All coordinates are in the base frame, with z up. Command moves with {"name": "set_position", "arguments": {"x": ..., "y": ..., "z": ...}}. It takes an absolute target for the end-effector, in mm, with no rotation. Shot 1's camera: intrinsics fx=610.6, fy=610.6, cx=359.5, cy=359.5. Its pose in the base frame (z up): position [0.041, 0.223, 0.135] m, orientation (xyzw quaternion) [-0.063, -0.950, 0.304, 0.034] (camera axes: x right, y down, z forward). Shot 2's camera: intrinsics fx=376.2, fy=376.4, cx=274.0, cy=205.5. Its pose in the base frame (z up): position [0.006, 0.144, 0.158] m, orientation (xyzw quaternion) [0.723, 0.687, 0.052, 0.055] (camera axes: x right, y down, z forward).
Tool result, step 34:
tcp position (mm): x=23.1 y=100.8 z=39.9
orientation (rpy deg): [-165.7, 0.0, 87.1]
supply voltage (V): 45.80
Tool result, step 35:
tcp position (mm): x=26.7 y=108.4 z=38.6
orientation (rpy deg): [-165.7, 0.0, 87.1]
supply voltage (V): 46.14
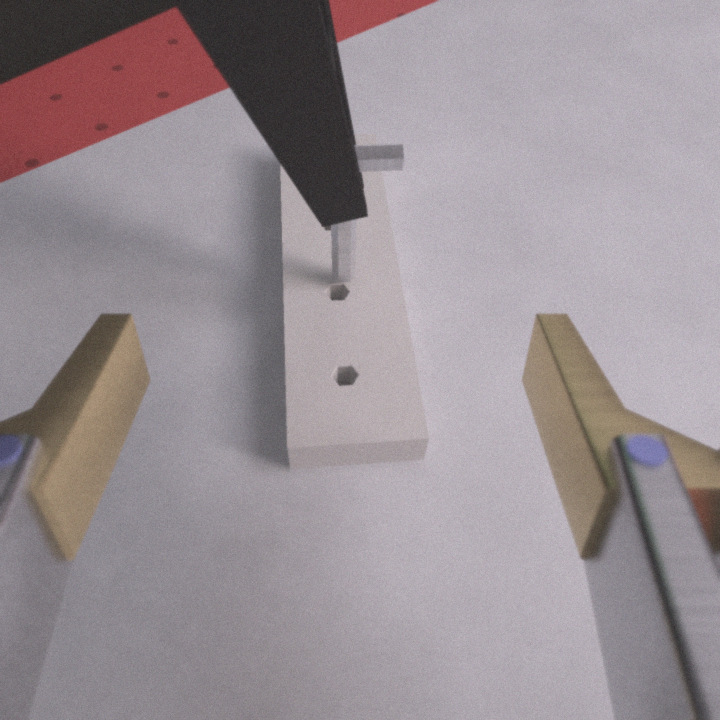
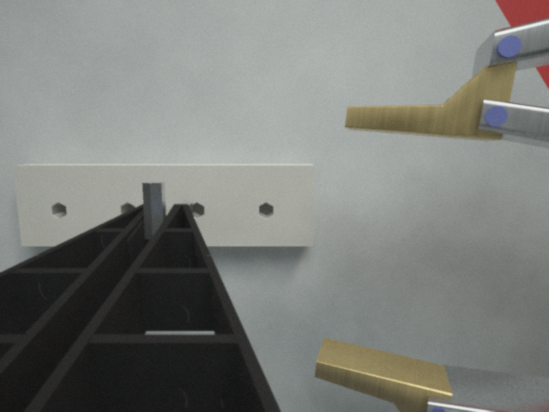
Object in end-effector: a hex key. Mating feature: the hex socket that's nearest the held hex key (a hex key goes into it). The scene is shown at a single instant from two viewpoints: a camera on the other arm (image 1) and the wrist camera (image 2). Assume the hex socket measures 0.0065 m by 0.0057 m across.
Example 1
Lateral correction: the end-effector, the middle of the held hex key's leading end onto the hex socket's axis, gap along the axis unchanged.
{"name": "set_position", "arguments": {"x": 28.9, "y": 112.2, "z": 38.6}}
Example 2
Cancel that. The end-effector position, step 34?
x=23.1 y=100.8 z=39.9
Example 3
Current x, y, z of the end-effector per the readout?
x=26.7 y=108.4 z=38.6
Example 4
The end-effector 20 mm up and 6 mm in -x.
{"name": "set_position", "arguments": {"x": 20.7, "y": 108.4, "z": 58.6}}
